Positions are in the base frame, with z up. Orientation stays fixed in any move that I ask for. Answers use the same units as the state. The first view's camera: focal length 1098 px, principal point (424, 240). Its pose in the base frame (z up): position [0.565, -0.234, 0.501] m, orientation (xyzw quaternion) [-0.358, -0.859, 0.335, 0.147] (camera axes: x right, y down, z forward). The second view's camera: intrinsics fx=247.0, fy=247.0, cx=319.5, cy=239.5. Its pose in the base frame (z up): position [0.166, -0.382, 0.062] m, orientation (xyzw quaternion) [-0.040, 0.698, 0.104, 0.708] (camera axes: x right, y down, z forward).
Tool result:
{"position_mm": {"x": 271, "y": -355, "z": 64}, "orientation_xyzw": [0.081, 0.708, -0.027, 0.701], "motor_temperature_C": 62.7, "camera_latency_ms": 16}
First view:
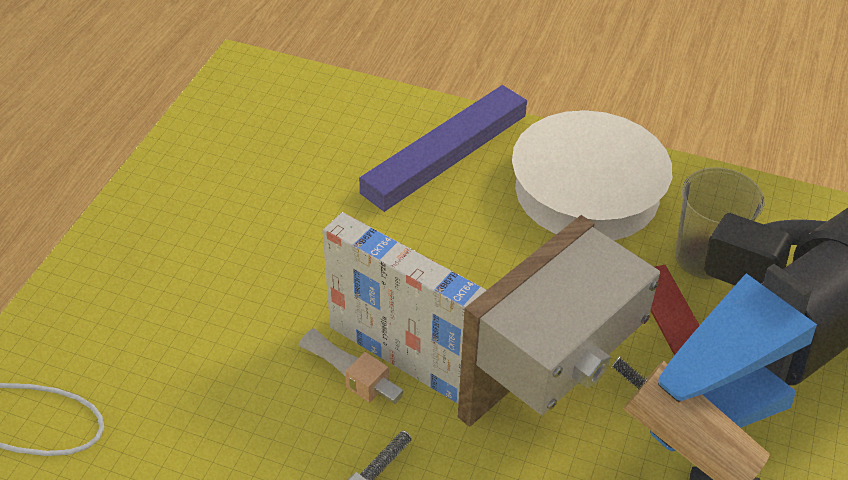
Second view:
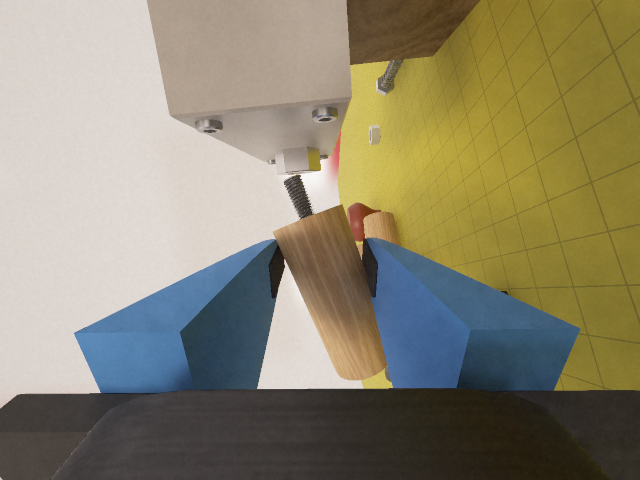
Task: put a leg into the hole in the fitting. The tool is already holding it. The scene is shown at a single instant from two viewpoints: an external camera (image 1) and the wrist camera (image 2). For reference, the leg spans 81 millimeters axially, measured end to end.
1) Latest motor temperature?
62.7 C

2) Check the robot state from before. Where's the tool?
{"x": 271, "y": -355, "z": 64}
